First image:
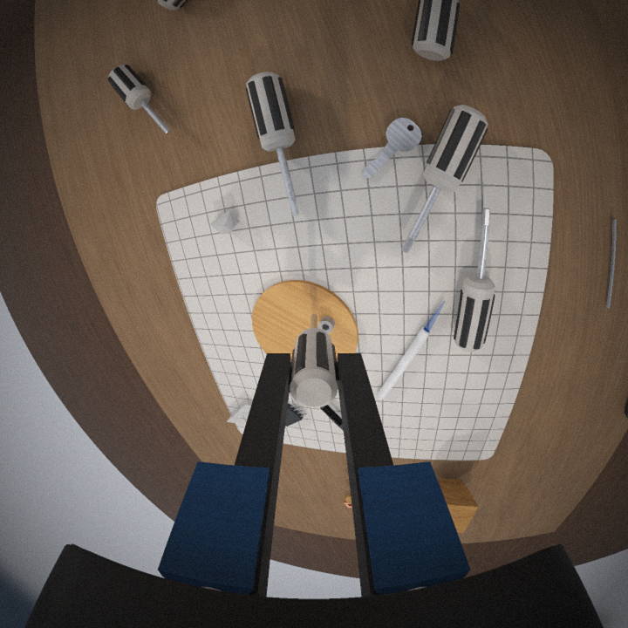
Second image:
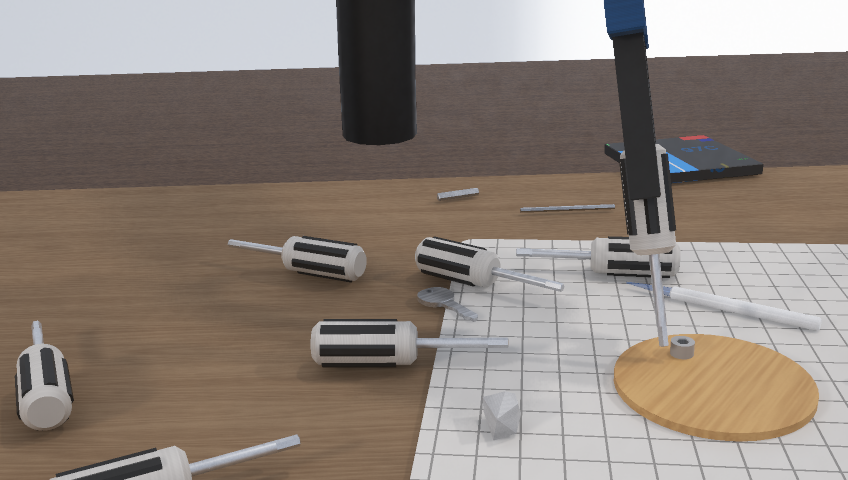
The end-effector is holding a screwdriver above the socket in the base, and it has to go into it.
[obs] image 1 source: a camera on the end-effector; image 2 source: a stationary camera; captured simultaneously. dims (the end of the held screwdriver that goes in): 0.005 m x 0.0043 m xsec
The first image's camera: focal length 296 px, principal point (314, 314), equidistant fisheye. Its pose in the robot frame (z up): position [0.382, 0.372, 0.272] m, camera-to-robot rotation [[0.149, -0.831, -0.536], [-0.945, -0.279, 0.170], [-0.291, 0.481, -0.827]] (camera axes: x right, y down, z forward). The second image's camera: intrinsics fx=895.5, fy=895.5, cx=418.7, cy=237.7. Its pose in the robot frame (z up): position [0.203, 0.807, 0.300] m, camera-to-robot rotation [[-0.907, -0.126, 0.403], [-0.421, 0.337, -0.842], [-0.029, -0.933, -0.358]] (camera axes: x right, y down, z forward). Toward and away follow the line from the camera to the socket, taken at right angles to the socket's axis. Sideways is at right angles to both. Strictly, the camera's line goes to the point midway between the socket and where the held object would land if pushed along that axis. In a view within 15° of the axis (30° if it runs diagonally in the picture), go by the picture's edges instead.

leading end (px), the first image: (313, 316)
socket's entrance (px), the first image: (325, 327)
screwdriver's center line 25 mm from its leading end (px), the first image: (313, 329)
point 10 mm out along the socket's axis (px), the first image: (321, 334)
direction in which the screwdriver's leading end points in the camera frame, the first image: [0.00, -0.34, 0.94]
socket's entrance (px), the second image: (682, 341)
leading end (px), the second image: (664, 346)
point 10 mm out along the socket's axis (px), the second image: (684, 322)
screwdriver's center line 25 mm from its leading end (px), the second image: (658, 295)
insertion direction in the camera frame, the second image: [0.03, 0.93, 0.36]
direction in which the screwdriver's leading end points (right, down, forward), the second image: [0.12, 0.99, 0.03]
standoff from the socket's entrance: 0.8 mm
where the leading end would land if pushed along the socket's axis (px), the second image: (663, 347)
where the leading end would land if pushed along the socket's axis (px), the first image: (314, 315)
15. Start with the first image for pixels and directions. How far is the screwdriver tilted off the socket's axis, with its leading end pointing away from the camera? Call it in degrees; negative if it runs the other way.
16
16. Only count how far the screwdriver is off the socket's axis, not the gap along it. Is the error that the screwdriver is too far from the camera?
No
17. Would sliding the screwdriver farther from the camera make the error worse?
No
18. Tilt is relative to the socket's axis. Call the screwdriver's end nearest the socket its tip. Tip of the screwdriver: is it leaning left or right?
Left.
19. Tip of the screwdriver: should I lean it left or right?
Right.
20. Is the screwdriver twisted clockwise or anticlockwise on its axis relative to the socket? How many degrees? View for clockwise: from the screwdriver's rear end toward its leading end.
Can't tell exactly from this view: probably between 6° clockwise and 29° anticlockwise. A closer look or another angle would help.
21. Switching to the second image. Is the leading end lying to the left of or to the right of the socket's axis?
left
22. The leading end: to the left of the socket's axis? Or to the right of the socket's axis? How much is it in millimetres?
8.6 mm left
